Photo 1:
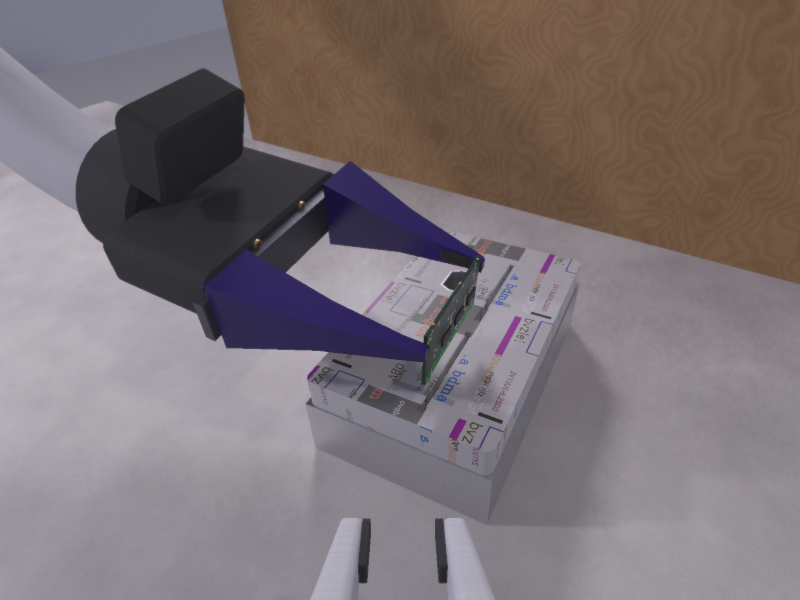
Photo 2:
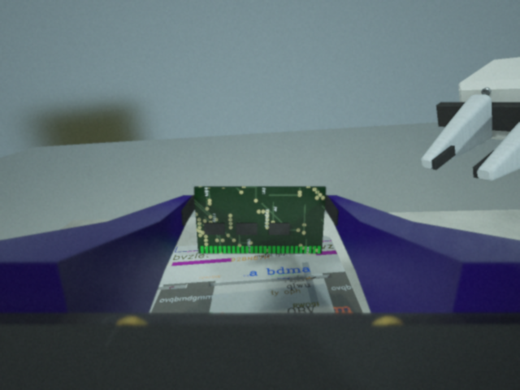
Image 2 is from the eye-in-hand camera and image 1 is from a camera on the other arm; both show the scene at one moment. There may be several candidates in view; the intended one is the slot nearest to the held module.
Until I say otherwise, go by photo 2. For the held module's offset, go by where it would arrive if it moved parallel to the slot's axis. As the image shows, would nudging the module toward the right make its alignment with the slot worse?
No
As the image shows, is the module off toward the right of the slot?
No
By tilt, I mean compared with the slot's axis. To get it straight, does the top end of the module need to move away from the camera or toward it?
Toward
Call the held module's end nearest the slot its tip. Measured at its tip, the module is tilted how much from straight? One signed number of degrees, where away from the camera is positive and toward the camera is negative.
-5°
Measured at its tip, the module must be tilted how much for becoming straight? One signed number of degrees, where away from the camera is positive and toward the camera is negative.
+5°
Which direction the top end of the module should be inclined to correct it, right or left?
It should be inclined to the left.
